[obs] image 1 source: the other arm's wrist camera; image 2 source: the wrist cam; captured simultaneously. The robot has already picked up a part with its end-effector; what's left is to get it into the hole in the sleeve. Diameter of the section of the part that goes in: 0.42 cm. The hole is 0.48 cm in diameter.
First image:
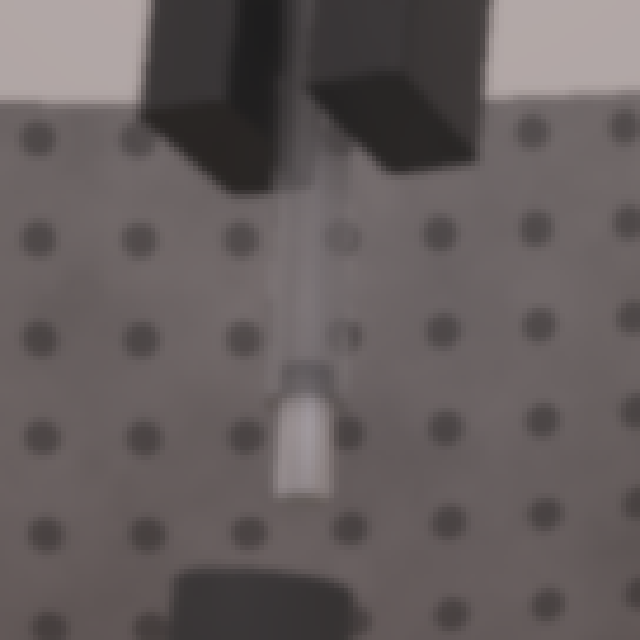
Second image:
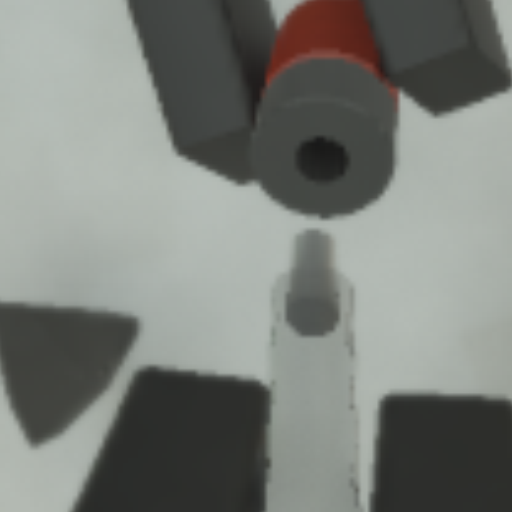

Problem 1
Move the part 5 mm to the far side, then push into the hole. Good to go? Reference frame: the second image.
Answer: Not yet. That move goes the wrong way. Swing the part's tail end 3.7 degrees left, pivoting on its tip. Shift the part 5 mm to the near side. Then push it straight in.
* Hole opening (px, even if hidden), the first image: [264, 583]
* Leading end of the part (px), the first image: [302, 500]
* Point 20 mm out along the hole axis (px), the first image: [286, 330]
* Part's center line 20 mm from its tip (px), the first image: [310, 268]
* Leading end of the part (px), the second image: [313, 247]
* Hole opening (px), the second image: [321, 160]
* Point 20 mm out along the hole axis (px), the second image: [304, 273]
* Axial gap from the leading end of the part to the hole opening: 8 mm
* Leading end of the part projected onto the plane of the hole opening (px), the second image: [319, 206]
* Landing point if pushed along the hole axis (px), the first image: [294, 596]
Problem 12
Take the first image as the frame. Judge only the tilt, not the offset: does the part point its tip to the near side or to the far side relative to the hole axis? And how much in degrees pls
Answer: 2.9 degrees to the near side
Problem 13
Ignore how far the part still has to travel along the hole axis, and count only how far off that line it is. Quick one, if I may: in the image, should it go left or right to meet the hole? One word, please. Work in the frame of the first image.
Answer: left
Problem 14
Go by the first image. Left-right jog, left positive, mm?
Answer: 2 mm
